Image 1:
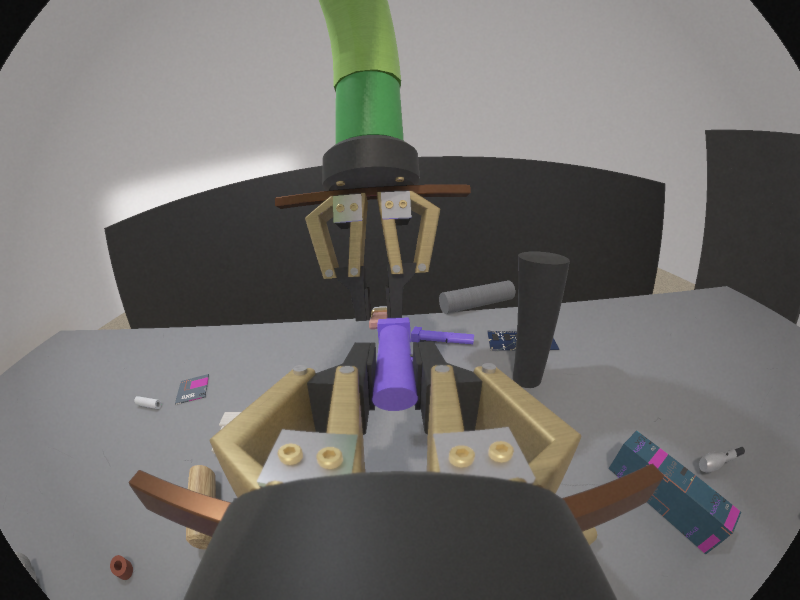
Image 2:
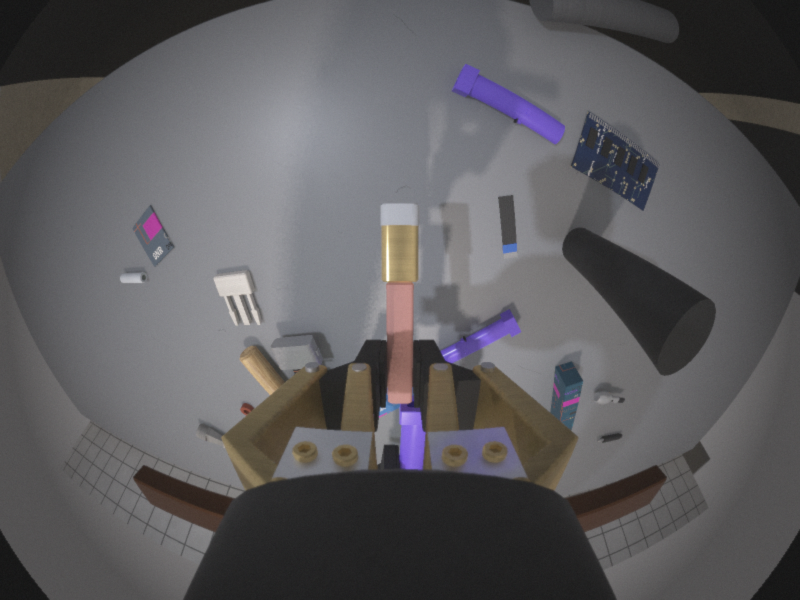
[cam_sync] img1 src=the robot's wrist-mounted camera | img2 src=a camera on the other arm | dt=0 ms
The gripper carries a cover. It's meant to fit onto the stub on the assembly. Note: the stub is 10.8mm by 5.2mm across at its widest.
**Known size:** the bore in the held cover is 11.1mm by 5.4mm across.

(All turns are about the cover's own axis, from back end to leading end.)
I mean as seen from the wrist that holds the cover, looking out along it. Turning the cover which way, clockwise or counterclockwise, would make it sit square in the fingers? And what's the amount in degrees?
3° clockwise
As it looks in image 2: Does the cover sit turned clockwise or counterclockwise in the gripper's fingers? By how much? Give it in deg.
3° clockwise
